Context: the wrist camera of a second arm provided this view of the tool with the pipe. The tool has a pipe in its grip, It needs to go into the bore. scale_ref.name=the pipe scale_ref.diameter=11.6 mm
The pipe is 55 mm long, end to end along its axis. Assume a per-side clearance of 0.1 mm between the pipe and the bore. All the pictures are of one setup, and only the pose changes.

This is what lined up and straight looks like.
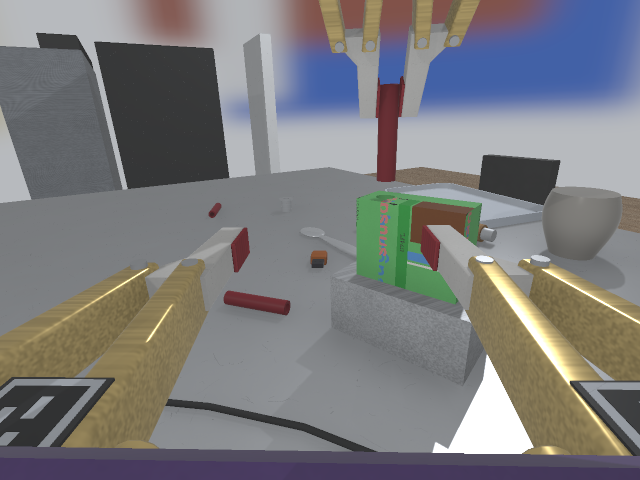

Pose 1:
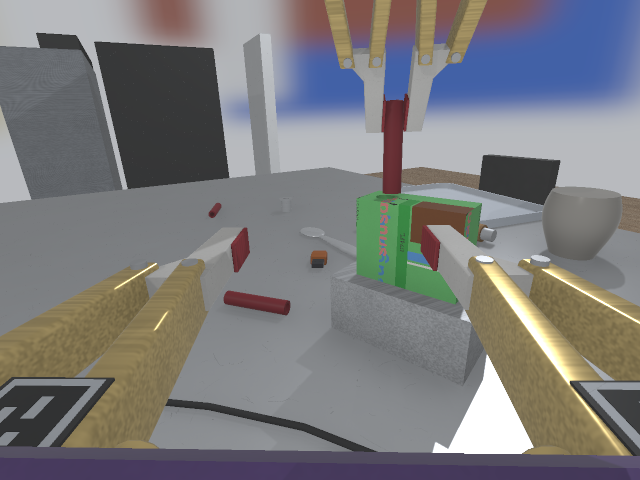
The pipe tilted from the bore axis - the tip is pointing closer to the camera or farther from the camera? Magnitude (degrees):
closer, 6°
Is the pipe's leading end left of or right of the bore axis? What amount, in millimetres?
right, 3.9 mm
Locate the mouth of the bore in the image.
[385, 196]
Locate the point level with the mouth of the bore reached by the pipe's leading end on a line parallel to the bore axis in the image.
[391, 196]

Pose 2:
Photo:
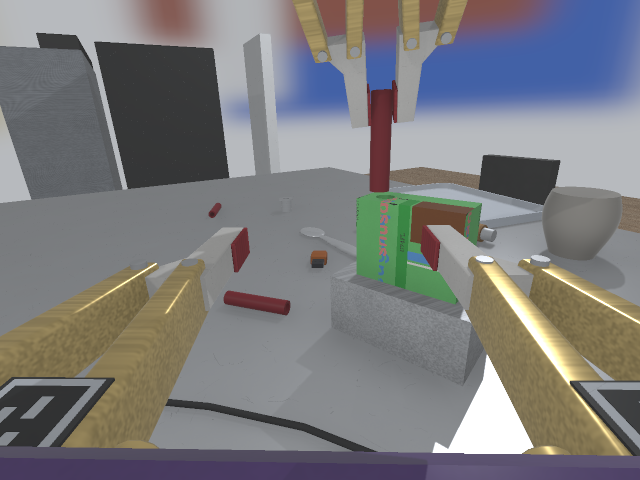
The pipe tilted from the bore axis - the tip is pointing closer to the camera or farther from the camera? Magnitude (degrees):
0°
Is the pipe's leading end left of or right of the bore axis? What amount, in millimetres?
left, 3.9 mm
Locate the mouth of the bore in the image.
[385, 196]
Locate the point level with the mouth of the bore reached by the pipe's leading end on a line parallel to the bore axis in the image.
[378, 201]

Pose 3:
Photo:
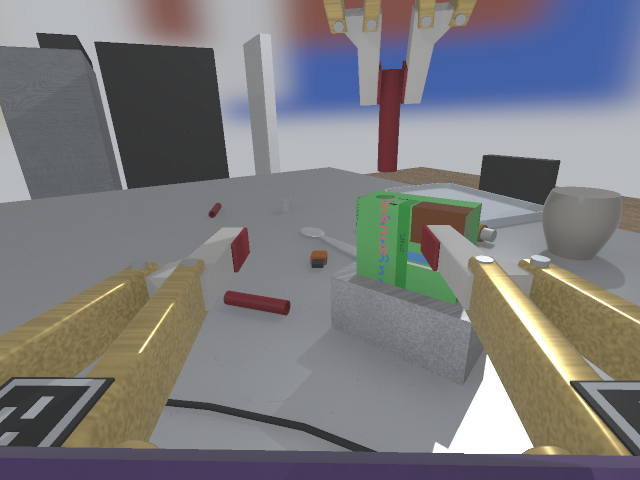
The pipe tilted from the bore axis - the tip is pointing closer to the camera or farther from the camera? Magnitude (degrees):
farther, 3°
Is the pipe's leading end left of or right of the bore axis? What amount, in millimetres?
right, 0.5 mm
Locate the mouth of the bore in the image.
[385, 196]
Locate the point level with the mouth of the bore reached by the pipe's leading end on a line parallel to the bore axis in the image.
[386, 198]

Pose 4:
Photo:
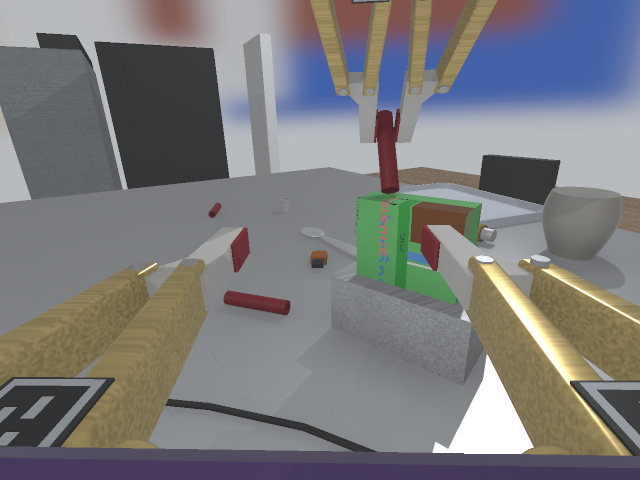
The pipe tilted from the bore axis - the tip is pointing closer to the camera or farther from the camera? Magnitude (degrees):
closer, 33°
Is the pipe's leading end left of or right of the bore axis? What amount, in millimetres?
right, 3.0 mm
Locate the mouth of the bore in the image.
[385, 196]
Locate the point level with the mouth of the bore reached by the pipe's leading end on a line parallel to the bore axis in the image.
[390, 195]

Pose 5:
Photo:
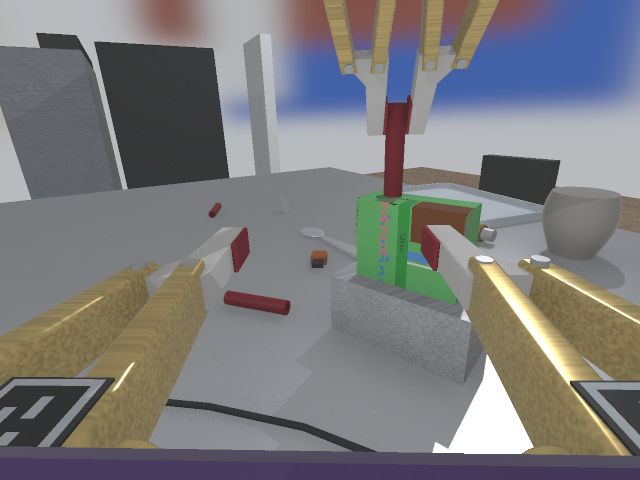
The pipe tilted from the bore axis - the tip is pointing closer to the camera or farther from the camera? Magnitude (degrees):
0°
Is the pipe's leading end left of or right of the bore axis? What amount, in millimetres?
right, 4.5 mm
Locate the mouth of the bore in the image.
[385, 196]
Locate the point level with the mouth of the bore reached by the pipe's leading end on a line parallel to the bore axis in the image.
[392, 196]
